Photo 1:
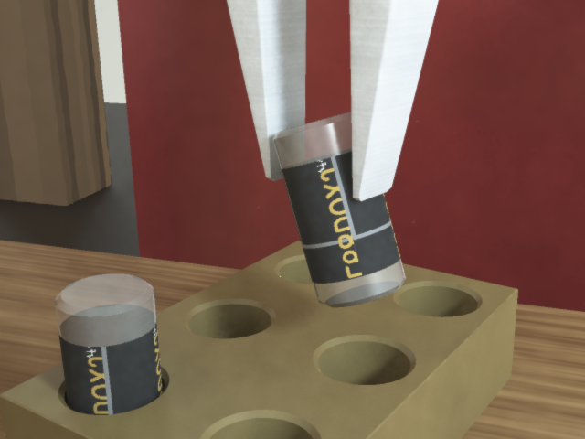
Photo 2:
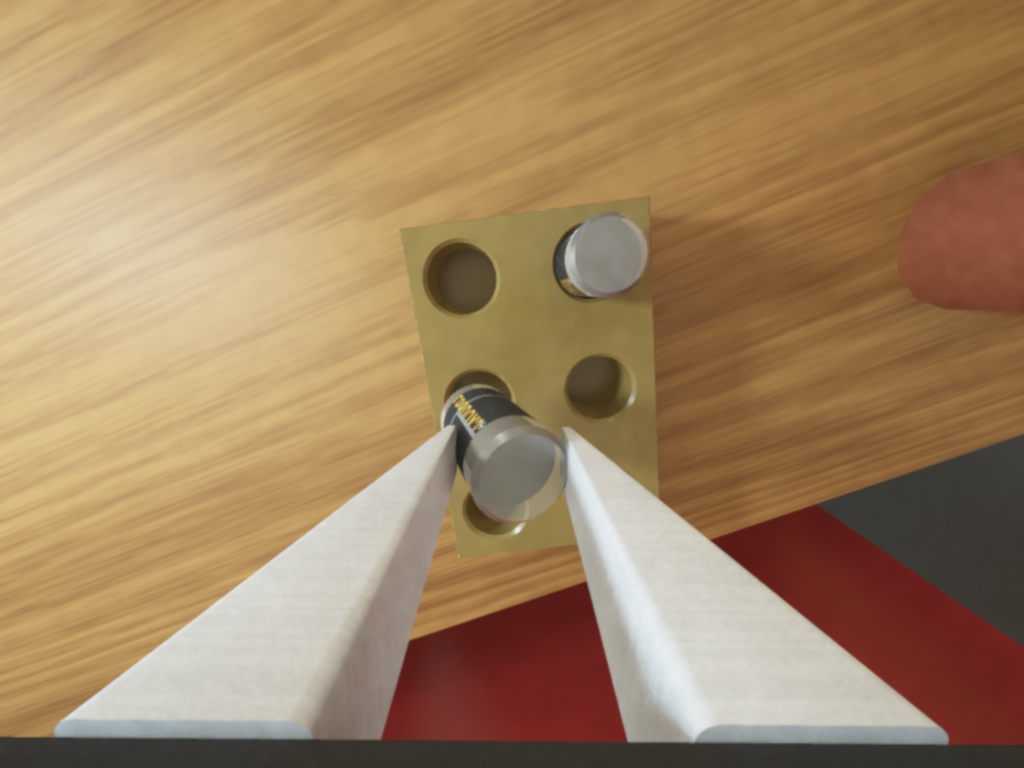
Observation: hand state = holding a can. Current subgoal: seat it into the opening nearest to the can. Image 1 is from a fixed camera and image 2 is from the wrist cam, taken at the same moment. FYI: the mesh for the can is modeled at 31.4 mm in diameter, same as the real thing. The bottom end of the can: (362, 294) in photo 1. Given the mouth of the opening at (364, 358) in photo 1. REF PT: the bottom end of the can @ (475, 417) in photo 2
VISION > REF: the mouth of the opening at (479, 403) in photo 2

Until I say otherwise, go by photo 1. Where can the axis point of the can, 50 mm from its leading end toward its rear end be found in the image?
(324, 154)
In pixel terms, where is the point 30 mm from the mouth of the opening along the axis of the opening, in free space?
(364, 280)
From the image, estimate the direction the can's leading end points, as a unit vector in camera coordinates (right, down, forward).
[0.27, 0.96, 0.11]
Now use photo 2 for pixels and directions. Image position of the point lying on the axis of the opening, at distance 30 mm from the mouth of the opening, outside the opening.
(474, 423)
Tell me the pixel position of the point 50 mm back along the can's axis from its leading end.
(512, 463)
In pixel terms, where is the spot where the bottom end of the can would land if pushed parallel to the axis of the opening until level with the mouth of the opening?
(480, 401)
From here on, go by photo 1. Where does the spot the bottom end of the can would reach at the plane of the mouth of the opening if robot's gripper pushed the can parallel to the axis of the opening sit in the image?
(361, 359)
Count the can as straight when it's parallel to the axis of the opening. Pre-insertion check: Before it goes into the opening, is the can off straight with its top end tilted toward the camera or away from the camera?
Its top end is tilted 11° away from the camera.
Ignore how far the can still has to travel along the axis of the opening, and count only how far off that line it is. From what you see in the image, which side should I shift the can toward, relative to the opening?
The right
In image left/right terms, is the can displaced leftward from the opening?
Yes
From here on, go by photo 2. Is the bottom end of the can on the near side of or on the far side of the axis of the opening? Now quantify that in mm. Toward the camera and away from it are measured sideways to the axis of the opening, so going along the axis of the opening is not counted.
Near side, 1.0 mm
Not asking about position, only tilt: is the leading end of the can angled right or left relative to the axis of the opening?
Left
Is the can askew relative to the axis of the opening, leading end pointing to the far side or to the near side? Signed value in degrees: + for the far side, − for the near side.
+6
